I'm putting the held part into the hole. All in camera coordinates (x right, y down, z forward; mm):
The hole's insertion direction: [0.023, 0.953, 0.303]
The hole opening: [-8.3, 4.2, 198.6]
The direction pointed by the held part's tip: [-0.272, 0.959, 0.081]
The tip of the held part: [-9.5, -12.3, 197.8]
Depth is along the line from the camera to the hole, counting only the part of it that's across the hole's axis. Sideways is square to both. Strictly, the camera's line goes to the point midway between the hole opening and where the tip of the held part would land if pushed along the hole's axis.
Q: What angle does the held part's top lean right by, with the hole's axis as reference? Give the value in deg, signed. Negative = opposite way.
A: 18

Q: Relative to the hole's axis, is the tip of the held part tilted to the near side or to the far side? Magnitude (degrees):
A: Near side, 12°

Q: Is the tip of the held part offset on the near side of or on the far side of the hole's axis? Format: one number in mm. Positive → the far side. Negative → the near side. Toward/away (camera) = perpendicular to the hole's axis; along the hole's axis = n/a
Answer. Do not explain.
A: 4
